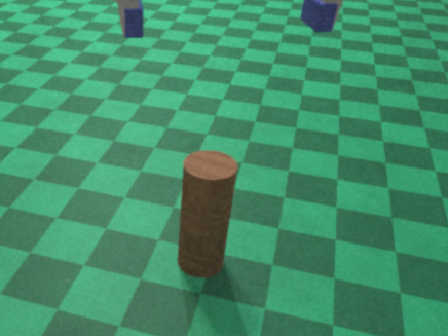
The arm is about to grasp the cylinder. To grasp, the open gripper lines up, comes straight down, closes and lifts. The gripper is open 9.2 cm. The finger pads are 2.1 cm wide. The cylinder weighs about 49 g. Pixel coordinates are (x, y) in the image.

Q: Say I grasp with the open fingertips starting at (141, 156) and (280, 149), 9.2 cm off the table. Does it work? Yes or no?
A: No
